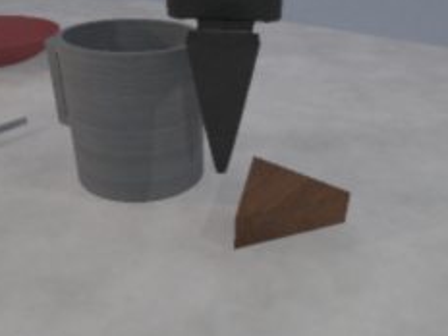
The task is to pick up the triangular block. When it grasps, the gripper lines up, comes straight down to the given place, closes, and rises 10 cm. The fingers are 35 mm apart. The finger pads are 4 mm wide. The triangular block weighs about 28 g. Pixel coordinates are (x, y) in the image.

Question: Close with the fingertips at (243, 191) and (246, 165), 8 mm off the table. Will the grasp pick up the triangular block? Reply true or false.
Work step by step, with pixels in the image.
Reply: Way in: a finger hits the triangular block at (247, 175).
Answer: false
